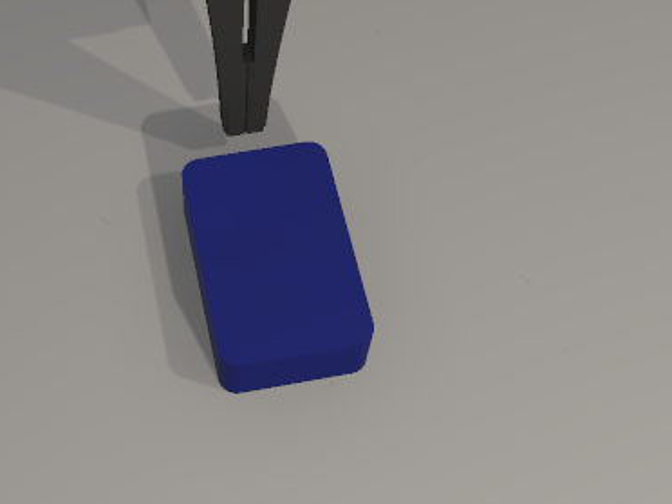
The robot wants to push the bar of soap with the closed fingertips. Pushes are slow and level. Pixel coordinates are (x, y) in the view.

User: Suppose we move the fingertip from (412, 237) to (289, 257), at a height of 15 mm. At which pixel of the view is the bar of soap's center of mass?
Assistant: (273, 264)

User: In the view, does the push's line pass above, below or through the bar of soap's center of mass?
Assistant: Through it

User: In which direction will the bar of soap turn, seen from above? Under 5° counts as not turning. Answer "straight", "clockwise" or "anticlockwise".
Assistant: straight
